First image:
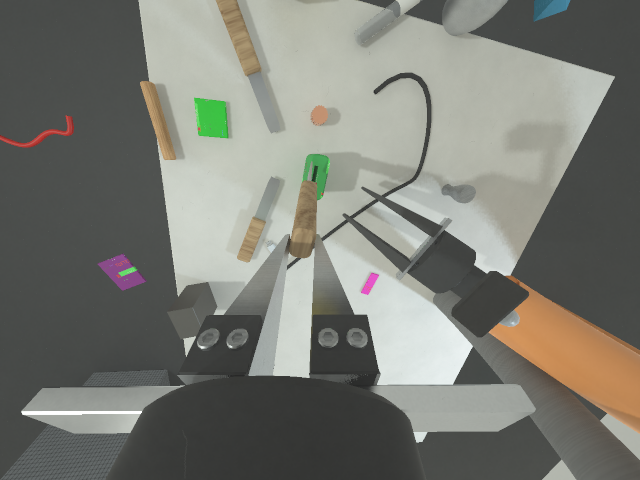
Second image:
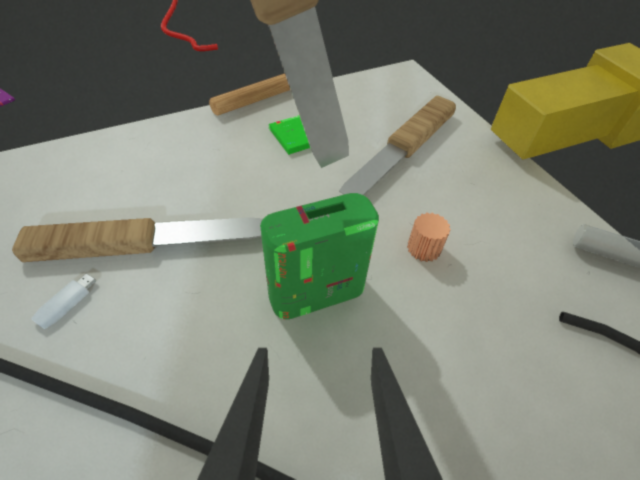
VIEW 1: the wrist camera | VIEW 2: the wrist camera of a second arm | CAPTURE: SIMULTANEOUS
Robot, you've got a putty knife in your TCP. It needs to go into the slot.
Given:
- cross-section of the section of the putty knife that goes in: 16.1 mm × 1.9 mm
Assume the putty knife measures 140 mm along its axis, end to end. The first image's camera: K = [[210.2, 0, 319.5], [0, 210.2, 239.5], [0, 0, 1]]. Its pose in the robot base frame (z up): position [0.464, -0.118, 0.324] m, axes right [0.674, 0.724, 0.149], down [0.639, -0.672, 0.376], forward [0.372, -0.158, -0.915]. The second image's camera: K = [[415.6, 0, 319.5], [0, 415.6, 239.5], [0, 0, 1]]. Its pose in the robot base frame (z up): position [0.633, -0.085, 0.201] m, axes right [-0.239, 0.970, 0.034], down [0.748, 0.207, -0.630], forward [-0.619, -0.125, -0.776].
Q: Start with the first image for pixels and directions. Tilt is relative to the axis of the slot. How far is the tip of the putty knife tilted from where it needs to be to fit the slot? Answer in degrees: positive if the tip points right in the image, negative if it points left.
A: +8°
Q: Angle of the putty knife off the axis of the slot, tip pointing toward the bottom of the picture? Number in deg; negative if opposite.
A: -14
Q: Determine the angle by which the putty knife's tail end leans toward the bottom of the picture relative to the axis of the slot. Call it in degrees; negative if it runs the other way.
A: 14
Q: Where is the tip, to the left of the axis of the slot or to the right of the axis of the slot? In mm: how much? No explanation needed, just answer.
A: Left, 8 mm
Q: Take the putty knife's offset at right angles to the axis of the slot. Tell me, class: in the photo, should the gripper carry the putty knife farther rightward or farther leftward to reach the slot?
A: It should carry it farther rightward.
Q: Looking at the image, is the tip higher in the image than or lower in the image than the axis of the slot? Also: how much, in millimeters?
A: Higher, 8 mm
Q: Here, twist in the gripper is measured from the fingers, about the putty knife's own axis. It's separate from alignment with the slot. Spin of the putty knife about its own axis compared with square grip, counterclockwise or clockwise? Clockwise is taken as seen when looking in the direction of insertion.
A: Clockwise
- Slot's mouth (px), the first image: [315, 173]
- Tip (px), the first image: [310, 167]
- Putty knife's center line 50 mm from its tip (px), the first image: [308, 185]
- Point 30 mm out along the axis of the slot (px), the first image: [318, 176]
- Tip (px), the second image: [334, 161]
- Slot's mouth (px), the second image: [326, 210]
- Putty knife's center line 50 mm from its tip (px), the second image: [303, 55]
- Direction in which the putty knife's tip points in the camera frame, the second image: [0.25, 0.60, 0.76]
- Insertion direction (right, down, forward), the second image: [-0.03, 0.63, 0.78]
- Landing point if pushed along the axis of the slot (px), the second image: [332, 193]
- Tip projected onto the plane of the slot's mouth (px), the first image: [308, 166]
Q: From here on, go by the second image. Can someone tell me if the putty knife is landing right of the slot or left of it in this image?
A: It's landing right of it.
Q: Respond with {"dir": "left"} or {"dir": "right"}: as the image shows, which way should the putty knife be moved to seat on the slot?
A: {"dir": "left"}
